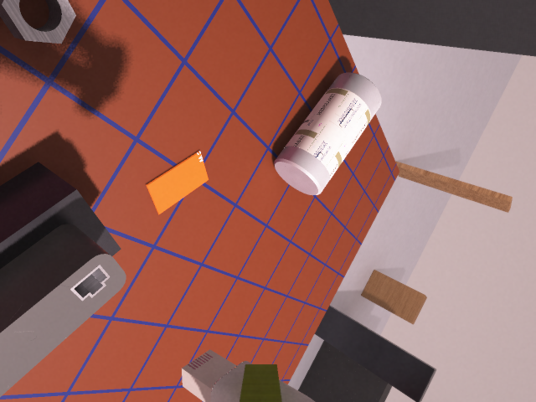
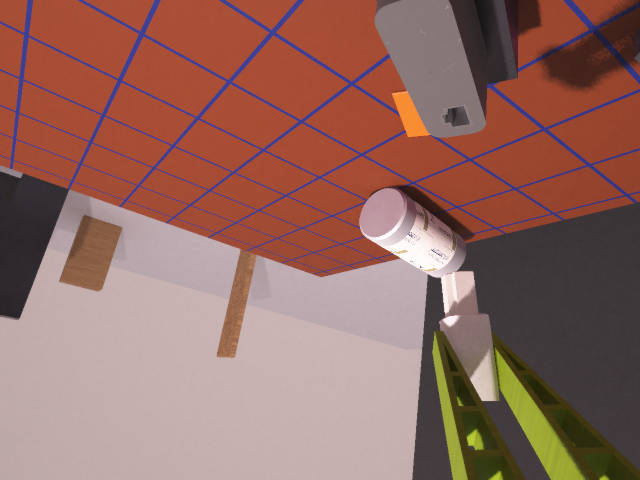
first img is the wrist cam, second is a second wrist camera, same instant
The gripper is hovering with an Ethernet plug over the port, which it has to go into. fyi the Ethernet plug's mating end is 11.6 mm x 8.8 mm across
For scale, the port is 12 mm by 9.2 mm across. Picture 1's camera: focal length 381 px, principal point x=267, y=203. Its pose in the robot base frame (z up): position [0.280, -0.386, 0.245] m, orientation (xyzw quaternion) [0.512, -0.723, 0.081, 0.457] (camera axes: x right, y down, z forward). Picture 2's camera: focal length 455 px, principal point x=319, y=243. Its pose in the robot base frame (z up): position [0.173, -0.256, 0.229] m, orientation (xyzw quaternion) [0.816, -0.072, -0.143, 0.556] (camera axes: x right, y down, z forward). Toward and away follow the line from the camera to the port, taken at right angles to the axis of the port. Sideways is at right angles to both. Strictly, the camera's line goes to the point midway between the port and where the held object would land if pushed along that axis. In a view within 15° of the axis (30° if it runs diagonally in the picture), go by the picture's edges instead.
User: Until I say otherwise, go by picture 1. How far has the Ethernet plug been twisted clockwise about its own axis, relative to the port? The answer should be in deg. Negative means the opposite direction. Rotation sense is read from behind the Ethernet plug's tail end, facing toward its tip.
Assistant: 30
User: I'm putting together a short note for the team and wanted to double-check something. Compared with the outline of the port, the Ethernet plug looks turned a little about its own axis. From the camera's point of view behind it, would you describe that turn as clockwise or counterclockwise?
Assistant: Clockwise
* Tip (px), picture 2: x=458, y=275
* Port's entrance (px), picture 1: x=90, y=282
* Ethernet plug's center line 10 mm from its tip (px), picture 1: x=218, y=381
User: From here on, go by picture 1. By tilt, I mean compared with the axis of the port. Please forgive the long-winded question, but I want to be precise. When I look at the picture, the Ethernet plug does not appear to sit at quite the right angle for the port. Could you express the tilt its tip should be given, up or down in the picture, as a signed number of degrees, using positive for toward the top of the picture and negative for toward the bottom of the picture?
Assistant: +7°
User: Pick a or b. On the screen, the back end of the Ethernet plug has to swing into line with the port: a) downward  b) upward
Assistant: a
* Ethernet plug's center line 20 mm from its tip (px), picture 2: x=464, y=331
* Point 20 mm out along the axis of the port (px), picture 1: x=115, y=307
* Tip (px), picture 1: x=196, y=366
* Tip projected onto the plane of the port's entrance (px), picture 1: x=95, y=273
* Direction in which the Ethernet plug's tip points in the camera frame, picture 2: [-0.02, -0.95, 0.32]
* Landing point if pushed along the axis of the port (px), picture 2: x=466, y=121
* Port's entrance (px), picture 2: x=458, y=116
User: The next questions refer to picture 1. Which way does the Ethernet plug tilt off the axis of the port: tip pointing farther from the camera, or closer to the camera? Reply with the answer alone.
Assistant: Farther
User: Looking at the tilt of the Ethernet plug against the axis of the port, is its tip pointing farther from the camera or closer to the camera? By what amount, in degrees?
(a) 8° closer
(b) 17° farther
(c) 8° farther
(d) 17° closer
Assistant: c
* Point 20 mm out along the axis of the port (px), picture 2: x=455, y=159
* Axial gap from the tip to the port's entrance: 65.6 mm
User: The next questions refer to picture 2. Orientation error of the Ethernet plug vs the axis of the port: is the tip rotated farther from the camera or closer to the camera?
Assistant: Closer
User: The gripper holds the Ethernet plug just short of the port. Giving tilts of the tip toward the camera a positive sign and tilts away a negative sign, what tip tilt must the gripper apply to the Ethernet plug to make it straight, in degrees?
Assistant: -4°
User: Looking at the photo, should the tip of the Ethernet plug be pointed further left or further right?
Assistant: It should be pointed further right.
